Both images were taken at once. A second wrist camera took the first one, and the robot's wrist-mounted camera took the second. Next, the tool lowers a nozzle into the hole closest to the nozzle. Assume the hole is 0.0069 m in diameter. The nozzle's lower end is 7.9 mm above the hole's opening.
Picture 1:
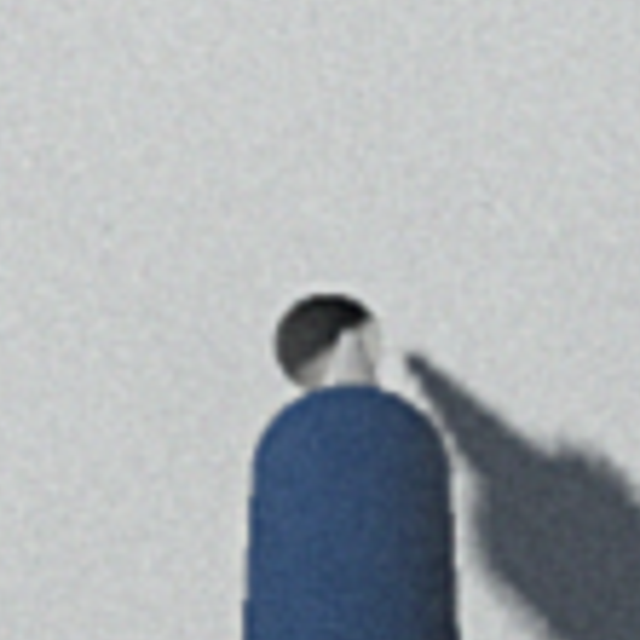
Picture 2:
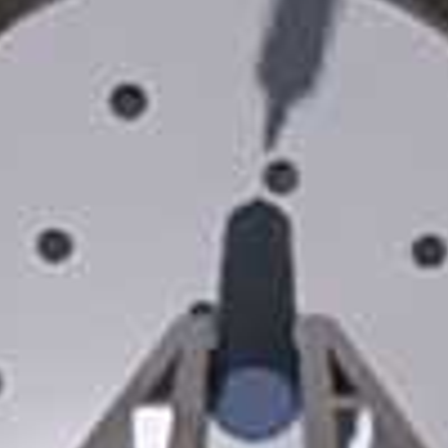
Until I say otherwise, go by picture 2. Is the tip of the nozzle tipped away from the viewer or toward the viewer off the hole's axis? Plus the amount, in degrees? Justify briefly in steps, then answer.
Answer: If it were straight, the nozzle would be seen about 18° from end-on
It's seen about 18° from end-on
Its rear end leans 18 - 18 = 0°
=> 0°
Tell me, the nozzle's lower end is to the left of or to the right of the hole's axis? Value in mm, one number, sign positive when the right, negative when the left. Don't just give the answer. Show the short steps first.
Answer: Tip at (258, 197), hole at (280, 177)
Gap along the axis ≈ 7.9 mm
Pushed straight in, it lands at (259, 184)
Its miss has a component of 21.9 px to the left
Scale that way ≈ 5.63 px/mm
Offset = 21.9 / 5.63 = 3.9 mm
=> -3.9
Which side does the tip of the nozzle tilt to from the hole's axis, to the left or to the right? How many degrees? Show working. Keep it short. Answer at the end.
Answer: Tip at (258, 197)
50 mm back along its center line: (256, 308)
If it were straight, that would be at (256, 308)
The difference has a component of 0.0 px to the left
At about 7.25 px/mm, that's 0.0 / 7.25 = 0.0 mm
Its rear end leans asin(0.0 / 50) = 0° that way
=> 0°
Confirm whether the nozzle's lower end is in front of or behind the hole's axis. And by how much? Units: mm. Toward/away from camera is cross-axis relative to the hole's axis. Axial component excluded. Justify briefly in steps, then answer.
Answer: Picture 2: tip at (258, 197), hole at (280, 177)
Picture 1: tip at (351, 339), hole at (328, 344)
Let g be the gap along the axis, d the offset away from picture 2's camera, and s the offset to the right in picture 2
s ≈ -3.9 mm
In picture 2 it looks 3.3 mm out along the axis: 0.29 g + 0.96 d + 0.03 s = 3.3
In picture 1 it looks -0.3 mm out along the axis: 0.4 g - 0.54 d + 0.74 s = -0.3
Solving: g = 8.0 mm, d = 1.1 mm
=> behind, 1.1 mm
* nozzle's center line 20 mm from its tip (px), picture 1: (351, 488)
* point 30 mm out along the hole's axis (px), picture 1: (325, 567)
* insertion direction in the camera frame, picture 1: [0.00, -0.56, 0.83]
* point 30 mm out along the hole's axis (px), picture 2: (282, 233)
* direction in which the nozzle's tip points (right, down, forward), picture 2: [0.00, -0.26, 0.97]
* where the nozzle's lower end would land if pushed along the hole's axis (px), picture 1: (351, 287)
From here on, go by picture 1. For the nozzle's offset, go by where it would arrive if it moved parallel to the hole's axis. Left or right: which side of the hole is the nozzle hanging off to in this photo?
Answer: right
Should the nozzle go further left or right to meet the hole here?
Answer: left
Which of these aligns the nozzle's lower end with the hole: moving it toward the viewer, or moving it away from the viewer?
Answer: away
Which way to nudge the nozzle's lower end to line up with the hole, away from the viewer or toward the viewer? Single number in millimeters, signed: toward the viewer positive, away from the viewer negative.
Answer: -3.8
